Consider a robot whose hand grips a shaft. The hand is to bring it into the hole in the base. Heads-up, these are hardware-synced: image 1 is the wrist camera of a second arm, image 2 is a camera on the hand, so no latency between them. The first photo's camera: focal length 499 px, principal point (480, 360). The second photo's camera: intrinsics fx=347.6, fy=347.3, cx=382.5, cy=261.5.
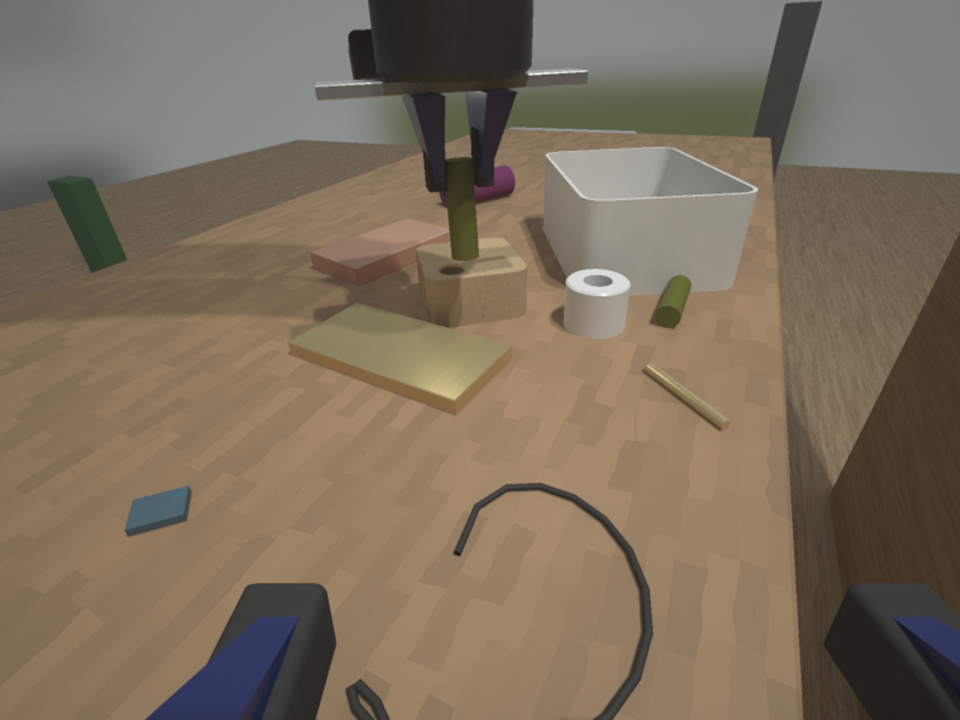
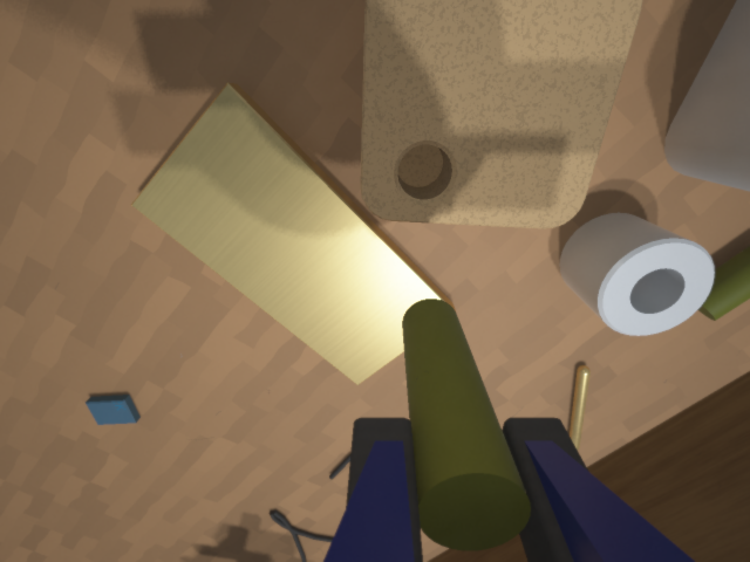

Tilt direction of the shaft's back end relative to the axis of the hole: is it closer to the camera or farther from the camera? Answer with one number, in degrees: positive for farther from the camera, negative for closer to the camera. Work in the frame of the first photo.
4.2
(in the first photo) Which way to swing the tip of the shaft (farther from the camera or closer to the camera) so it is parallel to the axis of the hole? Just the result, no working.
farther
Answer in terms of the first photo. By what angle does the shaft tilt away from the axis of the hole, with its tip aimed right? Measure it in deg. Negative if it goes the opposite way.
1.4
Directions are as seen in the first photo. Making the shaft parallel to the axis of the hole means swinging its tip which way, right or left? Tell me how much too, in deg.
1.4° left
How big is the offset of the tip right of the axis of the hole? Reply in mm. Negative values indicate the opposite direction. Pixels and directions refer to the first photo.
8.8
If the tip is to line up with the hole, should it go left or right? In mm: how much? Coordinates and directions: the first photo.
8.8 mm left
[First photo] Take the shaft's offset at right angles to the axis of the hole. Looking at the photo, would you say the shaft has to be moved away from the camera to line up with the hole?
Yes
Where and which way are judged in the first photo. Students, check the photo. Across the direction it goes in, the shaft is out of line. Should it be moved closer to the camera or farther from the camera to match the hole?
Farther
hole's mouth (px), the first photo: (451, 269)
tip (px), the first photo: (465, 256)
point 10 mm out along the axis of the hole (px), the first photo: (450, 254)
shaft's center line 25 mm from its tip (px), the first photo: (461, 211)
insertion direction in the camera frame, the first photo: [0.03, 0.84, 0.54]
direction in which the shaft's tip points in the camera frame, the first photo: [0.06, 0.88, 0.48]
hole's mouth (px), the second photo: (425, 173)
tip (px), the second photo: (430, 323)
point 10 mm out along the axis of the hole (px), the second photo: (429, 180)
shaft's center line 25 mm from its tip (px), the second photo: (443, 384)
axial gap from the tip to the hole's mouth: 22.0 mm
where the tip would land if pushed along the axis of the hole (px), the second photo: (422, 286)
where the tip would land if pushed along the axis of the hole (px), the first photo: (467, 292)
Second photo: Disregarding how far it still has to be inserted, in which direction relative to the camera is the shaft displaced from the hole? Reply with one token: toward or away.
away
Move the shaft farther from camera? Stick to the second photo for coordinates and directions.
No
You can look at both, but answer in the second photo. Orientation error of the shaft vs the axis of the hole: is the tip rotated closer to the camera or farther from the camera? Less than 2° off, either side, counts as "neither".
farther
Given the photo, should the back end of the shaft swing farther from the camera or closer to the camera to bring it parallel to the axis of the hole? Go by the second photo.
farther
